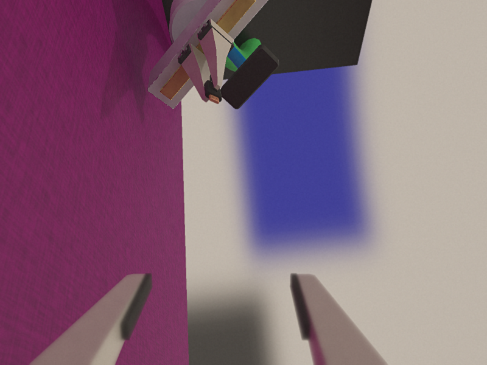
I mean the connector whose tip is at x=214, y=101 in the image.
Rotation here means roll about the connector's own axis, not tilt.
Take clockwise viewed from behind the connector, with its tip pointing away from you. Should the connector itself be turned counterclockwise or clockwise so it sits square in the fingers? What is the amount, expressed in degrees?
14 degrees counterclockwise
